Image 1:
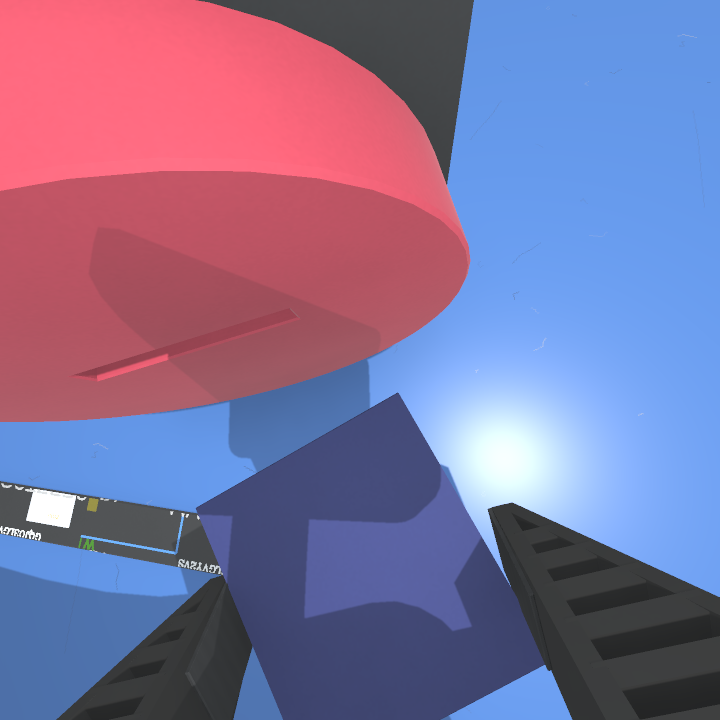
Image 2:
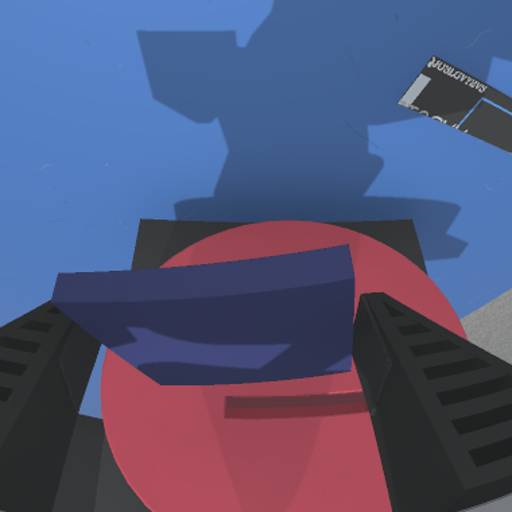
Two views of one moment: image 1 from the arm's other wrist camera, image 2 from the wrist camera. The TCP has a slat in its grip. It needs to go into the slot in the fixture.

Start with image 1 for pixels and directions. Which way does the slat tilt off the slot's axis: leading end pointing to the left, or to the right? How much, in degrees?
13 deg left

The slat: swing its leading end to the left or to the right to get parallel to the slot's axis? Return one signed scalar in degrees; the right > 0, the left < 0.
13

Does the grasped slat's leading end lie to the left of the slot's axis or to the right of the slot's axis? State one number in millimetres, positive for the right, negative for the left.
18.2

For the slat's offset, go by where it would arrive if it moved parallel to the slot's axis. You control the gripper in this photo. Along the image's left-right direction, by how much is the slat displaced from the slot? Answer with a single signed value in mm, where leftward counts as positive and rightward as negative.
-18.2 mm

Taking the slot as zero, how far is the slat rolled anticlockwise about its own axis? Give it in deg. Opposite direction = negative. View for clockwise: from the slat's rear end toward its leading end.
1

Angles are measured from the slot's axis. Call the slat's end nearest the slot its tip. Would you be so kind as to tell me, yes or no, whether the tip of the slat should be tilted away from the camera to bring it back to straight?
No

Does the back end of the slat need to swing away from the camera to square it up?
Yes
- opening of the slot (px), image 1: (187, 347)
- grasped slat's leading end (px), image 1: (299, 449)
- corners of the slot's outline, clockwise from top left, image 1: (71, 376), (288, 309), (298, 319), (97, 380)
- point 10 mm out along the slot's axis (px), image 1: (195, 391)
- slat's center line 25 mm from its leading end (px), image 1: (356, 565)
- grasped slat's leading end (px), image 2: (252, 372)
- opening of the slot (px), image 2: (306, 405)
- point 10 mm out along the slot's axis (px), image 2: (312, 399)
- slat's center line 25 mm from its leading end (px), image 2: (230, 341)
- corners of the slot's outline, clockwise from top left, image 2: (225, 395), (382, 388), (384, 408), (225, 417)
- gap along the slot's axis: 27.6 mm
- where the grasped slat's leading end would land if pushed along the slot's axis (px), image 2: (247, 394)
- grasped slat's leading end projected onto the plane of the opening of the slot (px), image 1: (271, 328)
